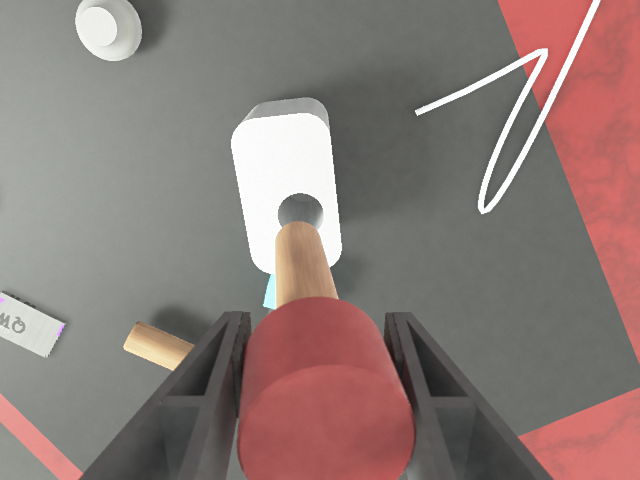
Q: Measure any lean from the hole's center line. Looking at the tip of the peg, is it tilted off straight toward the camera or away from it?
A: Away
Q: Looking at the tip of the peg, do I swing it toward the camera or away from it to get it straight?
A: Toward
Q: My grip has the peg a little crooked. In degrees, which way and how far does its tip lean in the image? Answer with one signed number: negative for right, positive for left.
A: 5°
